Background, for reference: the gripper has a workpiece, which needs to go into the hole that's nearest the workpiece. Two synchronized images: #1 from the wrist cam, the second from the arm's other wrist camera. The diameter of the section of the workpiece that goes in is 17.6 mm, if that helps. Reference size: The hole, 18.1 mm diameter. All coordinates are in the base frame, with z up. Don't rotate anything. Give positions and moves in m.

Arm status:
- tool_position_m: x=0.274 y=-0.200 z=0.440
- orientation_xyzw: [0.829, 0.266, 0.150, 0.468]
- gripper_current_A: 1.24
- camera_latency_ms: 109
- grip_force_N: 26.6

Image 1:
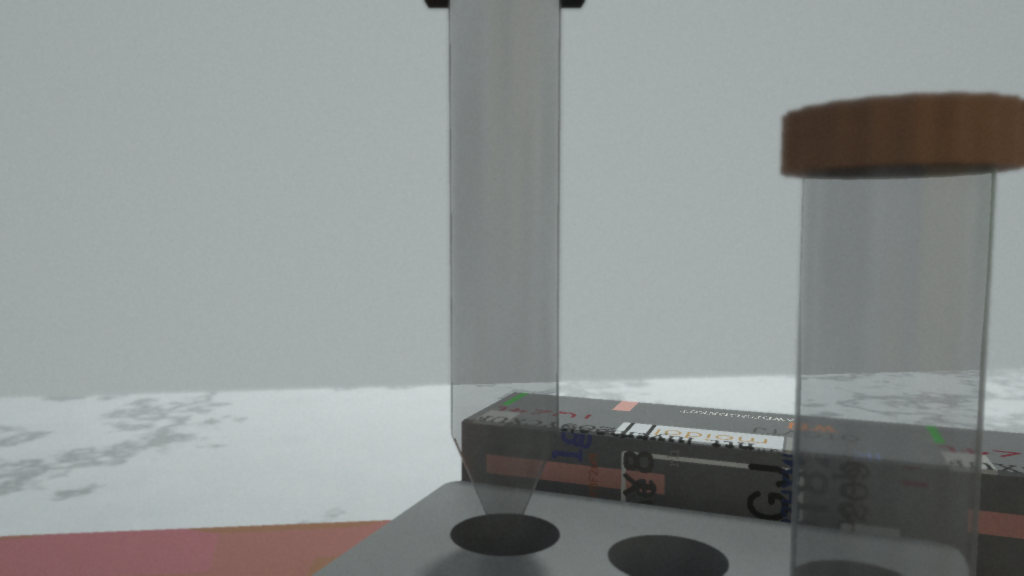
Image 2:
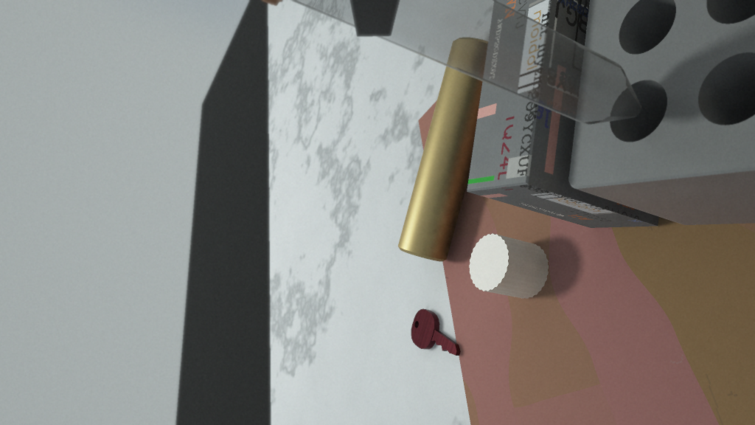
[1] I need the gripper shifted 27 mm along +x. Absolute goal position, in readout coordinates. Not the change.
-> x=0.301 y=-0.200 z=0.440

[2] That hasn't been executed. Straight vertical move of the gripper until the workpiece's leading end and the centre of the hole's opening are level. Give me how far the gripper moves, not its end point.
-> x=0.000 y=0.000 z=-0.001
